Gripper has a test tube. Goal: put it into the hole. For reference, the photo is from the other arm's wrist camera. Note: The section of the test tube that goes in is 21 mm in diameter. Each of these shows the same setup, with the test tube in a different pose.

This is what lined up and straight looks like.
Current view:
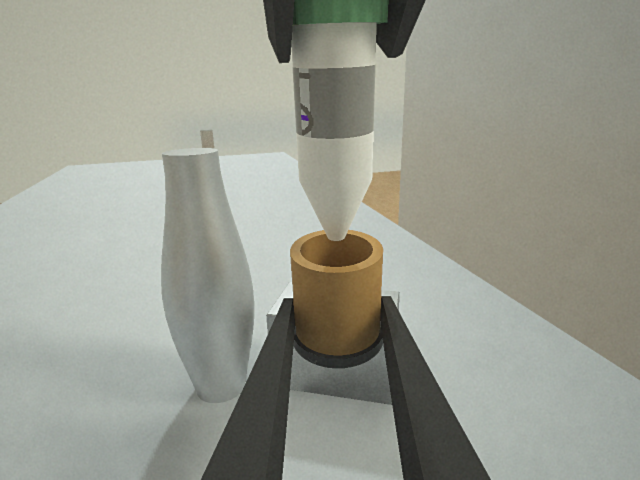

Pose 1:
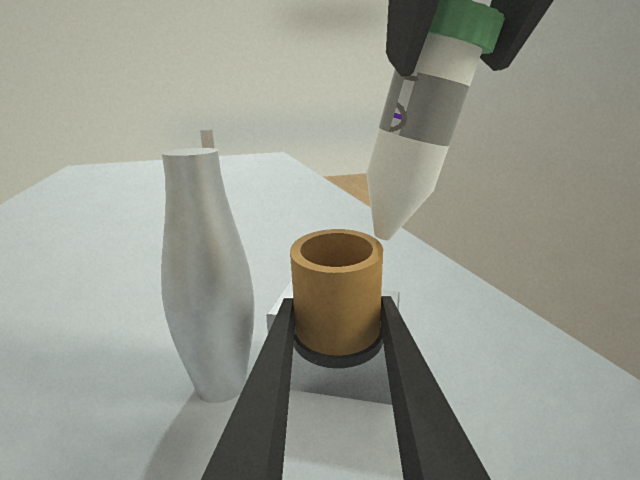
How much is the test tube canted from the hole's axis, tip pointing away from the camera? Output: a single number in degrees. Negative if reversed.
-5.6
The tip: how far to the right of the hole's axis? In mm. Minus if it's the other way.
14
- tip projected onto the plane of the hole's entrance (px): [382, 240]

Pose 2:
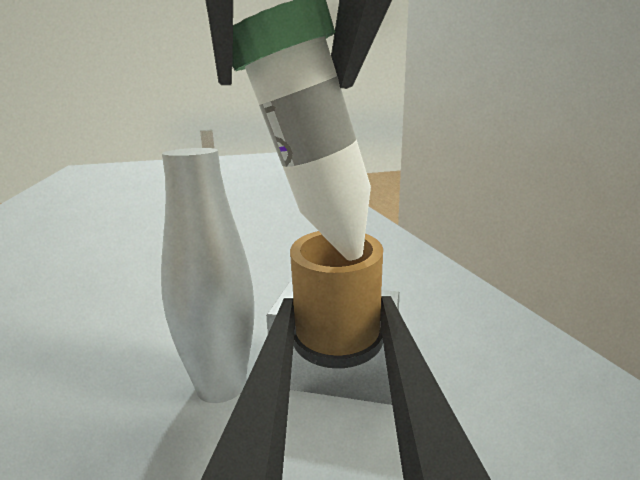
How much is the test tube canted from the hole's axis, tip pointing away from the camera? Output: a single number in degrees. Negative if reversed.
-3.0
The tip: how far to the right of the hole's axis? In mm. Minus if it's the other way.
5
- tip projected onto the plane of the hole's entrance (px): [354, 258]

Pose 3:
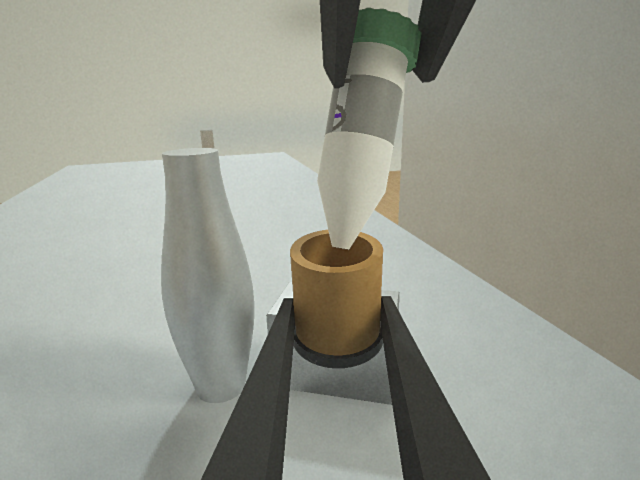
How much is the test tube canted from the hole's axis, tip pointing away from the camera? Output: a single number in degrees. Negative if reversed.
-26.7
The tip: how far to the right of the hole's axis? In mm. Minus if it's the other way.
1
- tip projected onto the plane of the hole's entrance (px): [340, 253]

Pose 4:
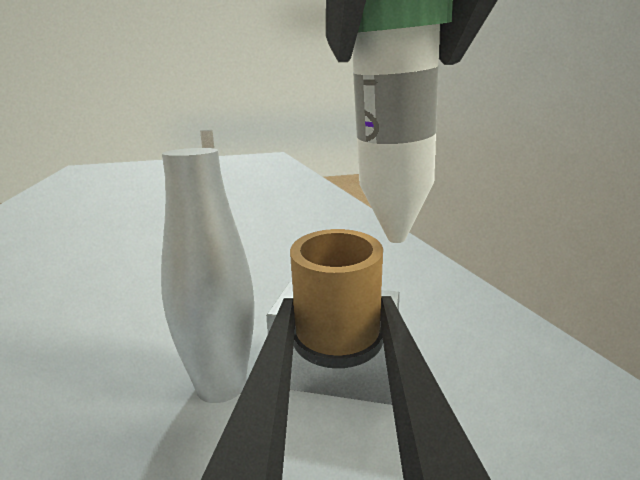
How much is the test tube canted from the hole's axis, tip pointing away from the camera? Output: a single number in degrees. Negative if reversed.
1.8
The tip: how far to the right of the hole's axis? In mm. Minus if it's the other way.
19
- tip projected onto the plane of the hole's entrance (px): [396, 247]

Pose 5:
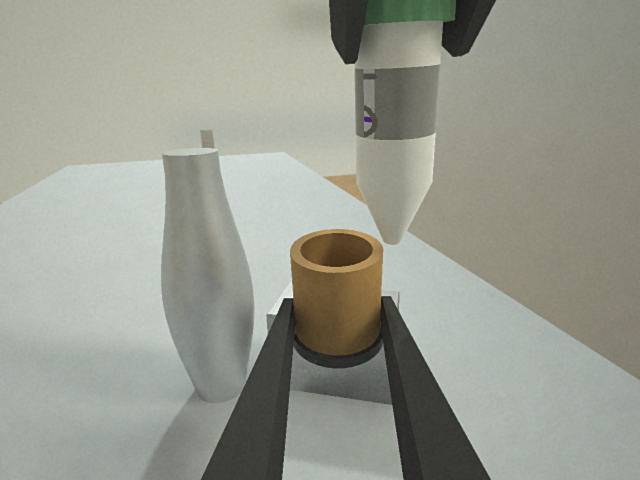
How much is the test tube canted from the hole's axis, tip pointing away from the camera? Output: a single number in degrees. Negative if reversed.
-0.9
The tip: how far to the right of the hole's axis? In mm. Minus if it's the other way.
17
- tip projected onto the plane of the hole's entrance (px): [391, 251]

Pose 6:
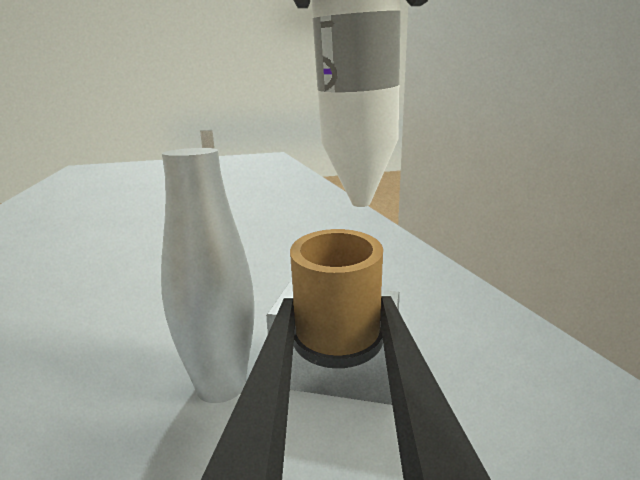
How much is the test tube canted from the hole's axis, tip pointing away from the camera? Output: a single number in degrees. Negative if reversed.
0.2
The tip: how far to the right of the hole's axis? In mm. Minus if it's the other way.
7
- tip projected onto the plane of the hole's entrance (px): [360, 249]

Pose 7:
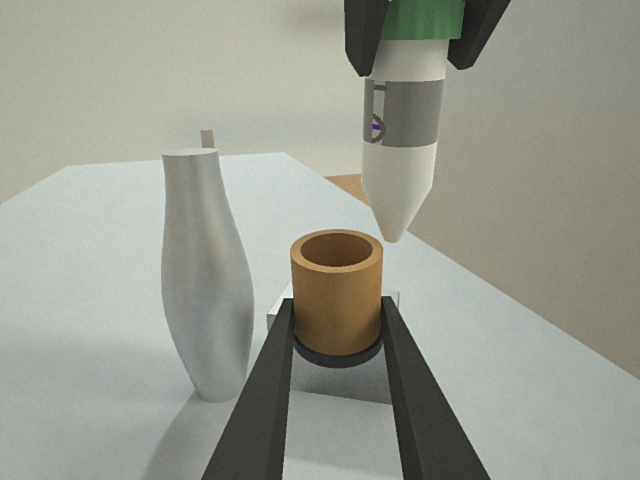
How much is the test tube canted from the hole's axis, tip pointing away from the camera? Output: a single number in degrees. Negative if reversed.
0.4
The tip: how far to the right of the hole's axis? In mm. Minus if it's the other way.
17
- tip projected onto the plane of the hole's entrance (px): [391, 239]
